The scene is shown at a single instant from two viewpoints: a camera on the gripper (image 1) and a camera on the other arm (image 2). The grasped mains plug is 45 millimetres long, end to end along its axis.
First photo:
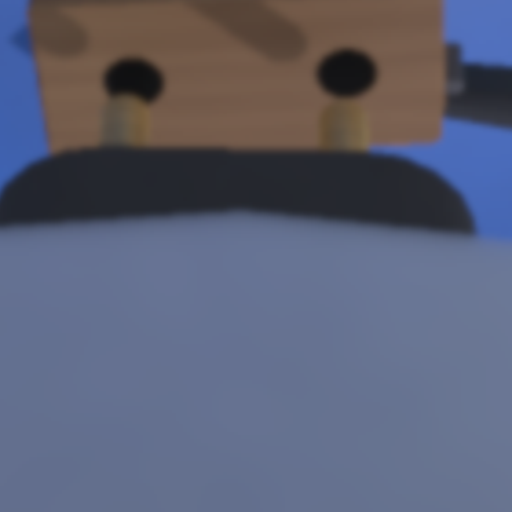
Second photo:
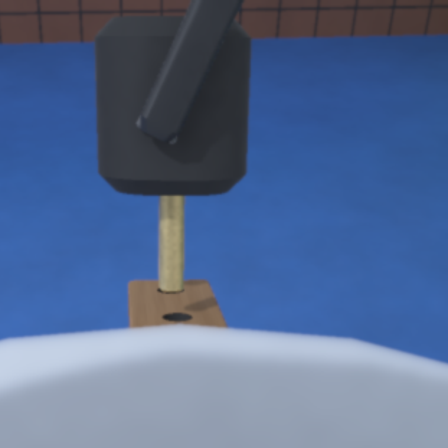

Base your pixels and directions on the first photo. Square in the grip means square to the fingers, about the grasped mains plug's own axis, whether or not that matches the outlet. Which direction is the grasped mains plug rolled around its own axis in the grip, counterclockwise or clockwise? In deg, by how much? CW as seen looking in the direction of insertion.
0°
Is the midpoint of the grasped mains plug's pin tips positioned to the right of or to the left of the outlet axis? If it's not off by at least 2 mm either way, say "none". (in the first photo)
none
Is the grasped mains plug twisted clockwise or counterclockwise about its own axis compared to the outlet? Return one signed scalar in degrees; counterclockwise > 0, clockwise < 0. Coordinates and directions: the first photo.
-4
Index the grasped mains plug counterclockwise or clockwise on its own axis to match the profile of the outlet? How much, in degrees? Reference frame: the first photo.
counterclockwise, 4°
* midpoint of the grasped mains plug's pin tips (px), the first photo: x=234, y=114
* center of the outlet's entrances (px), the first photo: x=240, y=78
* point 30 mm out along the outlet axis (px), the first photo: x=237, y=306
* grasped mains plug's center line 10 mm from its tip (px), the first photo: x=233, y=187
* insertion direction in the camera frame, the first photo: [-0.01, -0.70, 0.71]
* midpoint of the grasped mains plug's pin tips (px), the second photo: x=172, y=277
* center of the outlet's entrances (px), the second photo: x=173, y=302
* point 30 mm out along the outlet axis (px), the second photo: x=174, y=142
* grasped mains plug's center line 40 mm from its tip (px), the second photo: x=173, y=53
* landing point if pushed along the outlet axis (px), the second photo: x=172, y=302
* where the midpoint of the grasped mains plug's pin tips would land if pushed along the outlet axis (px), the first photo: x=234, y=81
